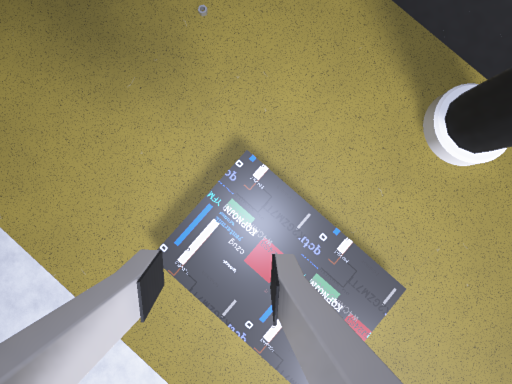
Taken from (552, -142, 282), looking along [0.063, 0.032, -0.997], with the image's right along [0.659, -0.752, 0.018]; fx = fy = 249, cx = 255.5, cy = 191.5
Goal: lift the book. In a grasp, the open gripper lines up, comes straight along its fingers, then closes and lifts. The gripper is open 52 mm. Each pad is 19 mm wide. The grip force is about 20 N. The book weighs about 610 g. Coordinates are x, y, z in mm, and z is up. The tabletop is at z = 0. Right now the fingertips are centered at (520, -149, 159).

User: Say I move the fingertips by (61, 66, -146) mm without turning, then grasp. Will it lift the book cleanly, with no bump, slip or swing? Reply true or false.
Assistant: false

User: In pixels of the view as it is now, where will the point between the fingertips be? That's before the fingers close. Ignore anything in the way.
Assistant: (227, 153)

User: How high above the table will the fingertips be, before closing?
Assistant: 12 mm
